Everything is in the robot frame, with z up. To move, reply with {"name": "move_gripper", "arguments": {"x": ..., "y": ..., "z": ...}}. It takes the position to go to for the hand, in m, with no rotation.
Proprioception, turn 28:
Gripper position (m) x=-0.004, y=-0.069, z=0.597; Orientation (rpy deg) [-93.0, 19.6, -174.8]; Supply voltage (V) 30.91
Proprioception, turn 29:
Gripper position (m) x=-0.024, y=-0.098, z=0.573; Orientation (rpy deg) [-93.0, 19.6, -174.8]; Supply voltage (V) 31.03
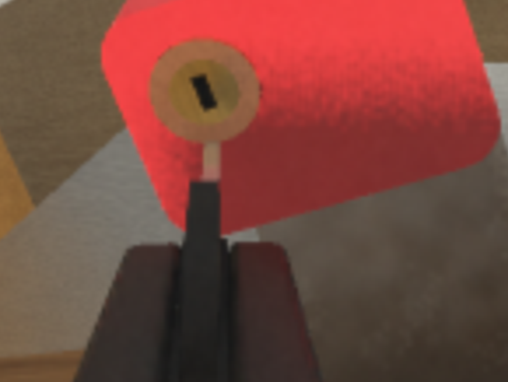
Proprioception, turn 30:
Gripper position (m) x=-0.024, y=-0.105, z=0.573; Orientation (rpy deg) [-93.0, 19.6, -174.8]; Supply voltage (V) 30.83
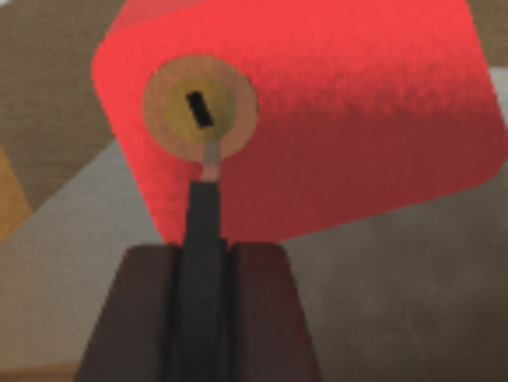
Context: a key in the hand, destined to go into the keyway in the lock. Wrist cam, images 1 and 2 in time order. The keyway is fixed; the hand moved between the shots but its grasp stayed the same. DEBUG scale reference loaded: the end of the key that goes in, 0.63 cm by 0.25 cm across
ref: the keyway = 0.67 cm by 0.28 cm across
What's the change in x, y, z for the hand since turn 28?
x=-0.020, y=-0.036, z=-0.024
